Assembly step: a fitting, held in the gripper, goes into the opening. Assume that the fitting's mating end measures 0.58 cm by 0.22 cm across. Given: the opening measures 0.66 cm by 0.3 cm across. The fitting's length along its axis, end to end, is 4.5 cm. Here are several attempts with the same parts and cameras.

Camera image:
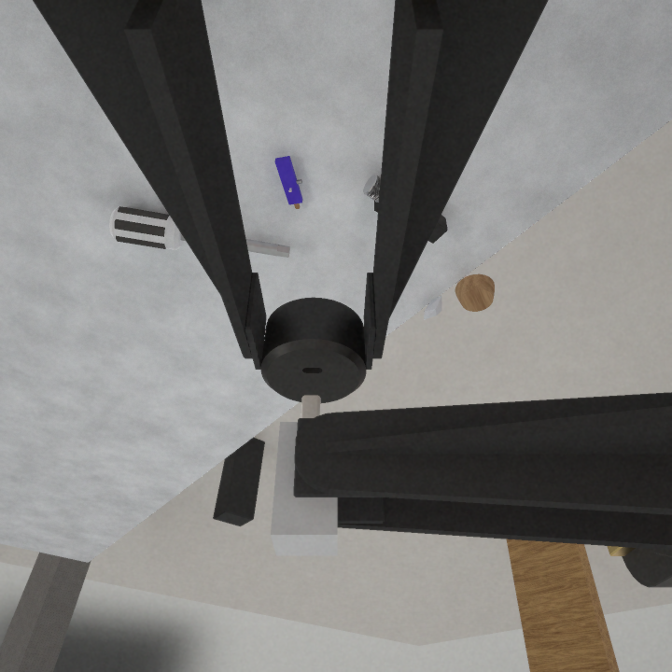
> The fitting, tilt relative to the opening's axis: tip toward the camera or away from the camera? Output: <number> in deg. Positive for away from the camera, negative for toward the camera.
0
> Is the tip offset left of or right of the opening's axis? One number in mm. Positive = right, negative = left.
0
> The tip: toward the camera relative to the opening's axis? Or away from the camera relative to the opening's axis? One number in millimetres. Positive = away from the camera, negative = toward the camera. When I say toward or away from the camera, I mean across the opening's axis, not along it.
0
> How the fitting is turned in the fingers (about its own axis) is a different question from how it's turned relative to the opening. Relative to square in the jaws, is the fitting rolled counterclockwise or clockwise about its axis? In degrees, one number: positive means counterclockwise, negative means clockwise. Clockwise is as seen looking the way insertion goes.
0
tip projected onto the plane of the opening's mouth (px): (312, 370)

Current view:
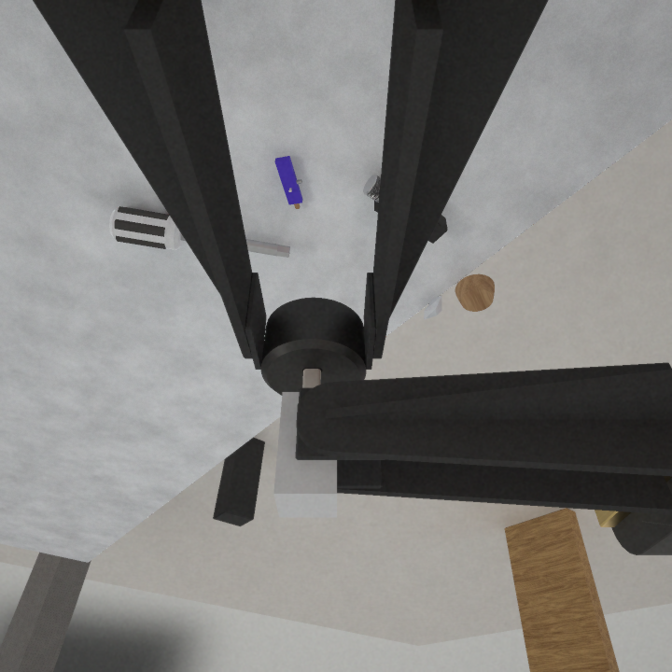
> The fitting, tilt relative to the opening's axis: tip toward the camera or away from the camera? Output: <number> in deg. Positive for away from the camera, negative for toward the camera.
0
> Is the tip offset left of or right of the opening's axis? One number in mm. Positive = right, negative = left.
0
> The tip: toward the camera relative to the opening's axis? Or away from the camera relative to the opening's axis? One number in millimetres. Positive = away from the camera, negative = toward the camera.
0
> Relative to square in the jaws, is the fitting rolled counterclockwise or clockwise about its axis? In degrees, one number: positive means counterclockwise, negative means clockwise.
0
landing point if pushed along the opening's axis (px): (312, 370)

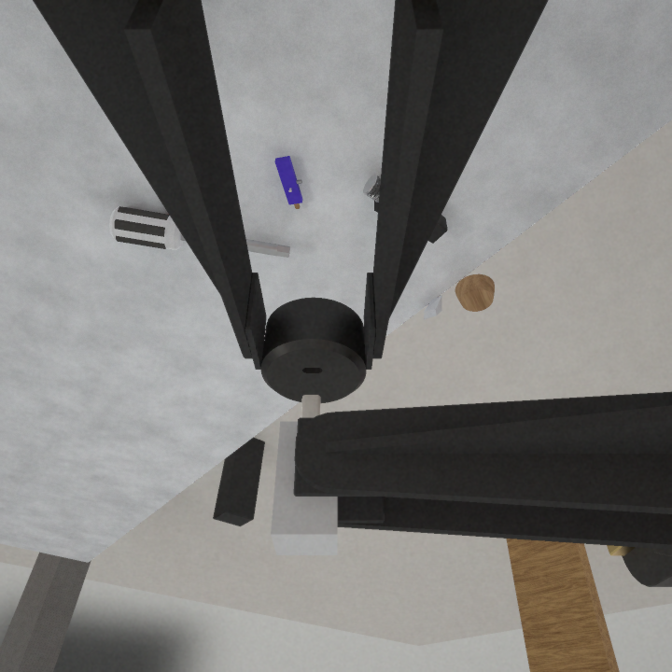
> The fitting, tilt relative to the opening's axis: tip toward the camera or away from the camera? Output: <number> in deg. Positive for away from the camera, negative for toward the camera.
0
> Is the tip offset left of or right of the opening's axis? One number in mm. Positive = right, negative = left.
0
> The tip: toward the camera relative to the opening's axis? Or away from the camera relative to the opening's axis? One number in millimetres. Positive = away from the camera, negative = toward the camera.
0
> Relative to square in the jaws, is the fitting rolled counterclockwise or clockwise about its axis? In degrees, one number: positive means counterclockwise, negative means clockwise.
0
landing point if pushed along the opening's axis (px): (312, 370)

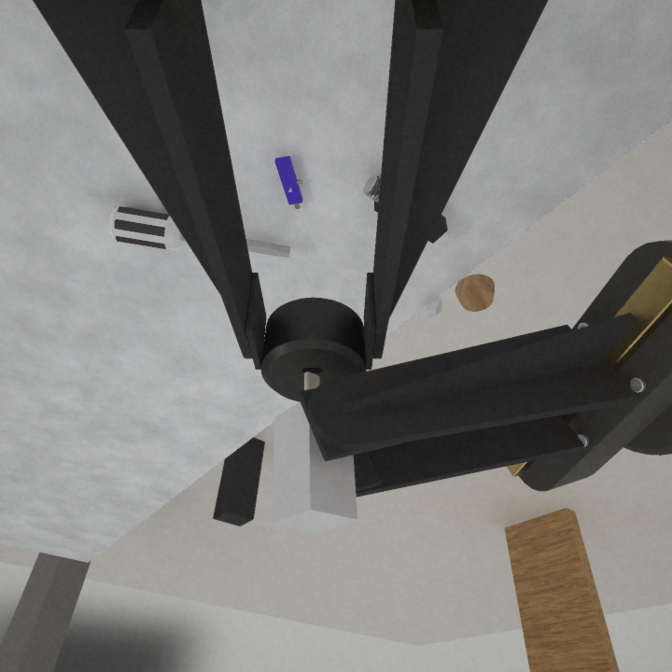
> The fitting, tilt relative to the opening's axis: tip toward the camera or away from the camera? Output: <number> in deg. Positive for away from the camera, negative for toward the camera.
-5
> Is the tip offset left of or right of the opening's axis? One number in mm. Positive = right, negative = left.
0
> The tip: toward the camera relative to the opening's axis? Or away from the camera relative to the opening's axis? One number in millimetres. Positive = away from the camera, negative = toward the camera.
-3
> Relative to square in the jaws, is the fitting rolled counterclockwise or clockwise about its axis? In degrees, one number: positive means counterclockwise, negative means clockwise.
-29
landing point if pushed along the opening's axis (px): (312, 364)

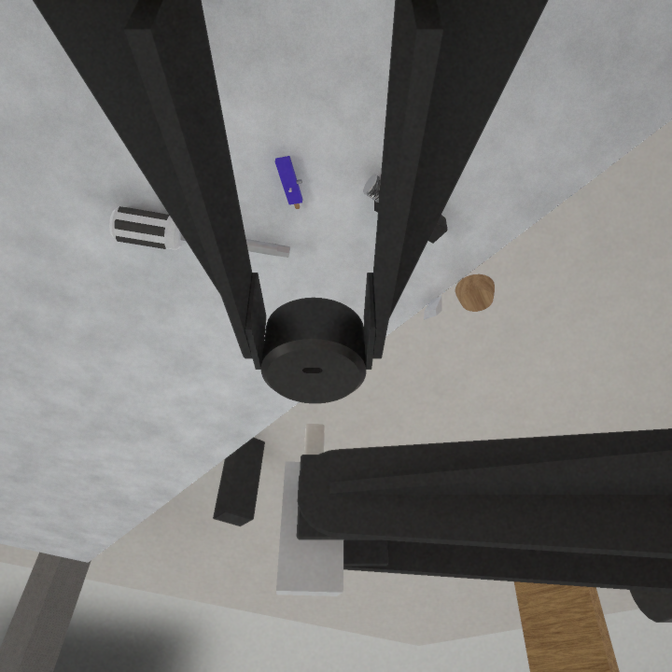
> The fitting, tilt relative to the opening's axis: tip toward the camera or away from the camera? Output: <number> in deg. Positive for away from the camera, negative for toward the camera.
-10
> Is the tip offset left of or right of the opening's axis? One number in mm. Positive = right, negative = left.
1
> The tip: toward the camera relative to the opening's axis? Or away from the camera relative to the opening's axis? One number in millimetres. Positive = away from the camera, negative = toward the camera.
0
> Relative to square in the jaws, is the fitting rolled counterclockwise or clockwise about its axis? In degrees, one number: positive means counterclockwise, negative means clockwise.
-6
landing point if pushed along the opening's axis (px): (316, 370)

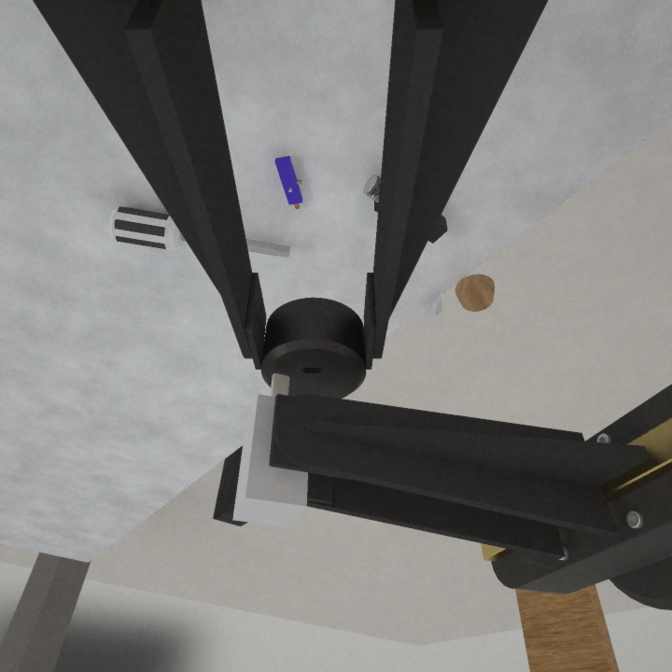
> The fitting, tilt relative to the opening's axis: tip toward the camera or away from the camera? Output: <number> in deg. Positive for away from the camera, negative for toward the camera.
0
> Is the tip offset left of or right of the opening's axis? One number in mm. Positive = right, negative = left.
-10
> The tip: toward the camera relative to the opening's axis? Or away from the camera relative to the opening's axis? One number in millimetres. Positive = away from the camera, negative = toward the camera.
2
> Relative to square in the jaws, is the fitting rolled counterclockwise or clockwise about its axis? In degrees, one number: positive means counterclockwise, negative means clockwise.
0
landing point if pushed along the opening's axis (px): (281, 372)

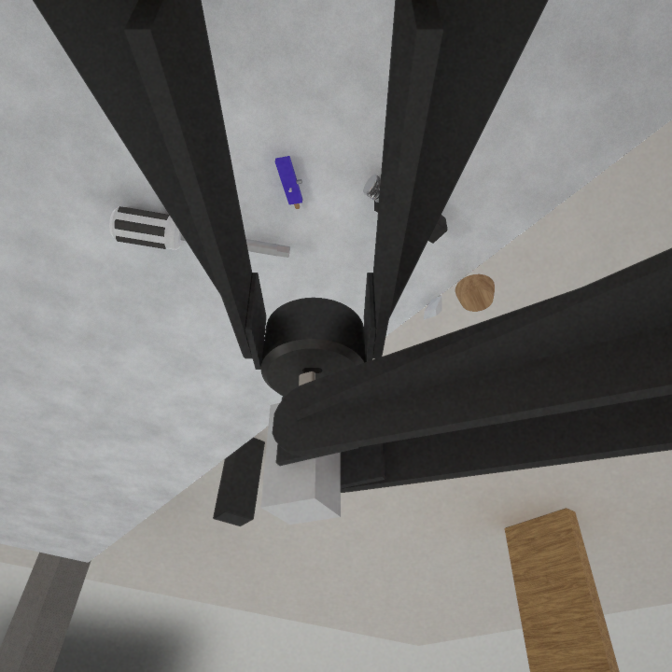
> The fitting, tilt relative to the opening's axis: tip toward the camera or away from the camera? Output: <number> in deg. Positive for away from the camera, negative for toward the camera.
-3
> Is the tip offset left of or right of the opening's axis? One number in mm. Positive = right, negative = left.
-2
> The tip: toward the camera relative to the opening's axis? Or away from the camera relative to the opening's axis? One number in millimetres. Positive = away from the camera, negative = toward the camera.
2
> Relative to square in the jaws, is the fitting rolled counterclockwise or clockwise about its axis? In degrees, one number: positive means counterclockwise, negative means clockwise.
0
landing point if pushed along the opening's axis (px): (307, 373)

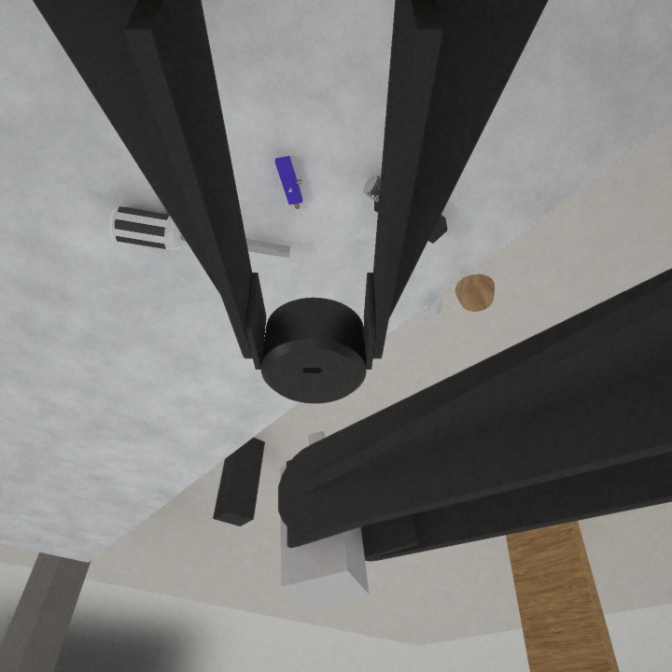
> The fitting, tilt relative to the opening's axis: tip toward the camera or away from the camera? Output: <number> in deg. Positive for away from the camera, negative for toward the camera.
7
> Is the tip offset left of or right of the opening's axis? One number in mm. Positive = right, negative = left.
2
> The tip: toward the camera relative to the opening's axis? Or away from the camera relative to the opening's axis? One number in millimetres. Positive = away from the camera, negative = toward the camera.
3
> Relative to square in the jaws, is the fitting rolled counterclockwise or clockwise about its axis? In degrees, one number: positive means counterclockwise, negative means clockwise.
-14
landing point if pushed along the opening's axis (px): (317, 375)
